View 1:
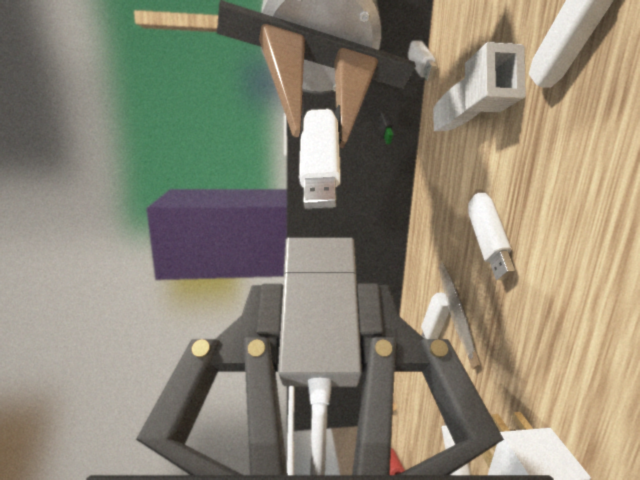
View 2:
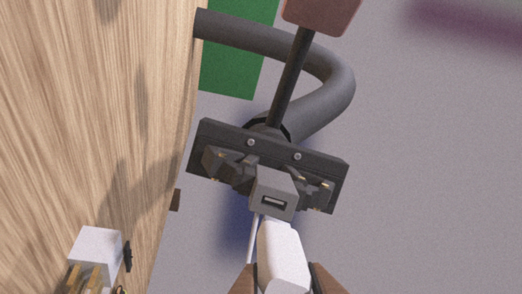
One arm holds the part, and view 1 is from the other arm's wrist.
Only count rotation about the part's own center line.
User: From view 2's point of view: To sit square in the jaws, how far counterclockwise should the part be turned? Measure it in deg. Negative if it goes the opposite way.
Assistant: 22
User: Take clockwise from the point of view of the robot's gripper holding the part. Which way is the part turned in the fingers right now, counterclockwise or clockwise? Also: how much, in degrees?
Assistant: 22 degrees clockwise
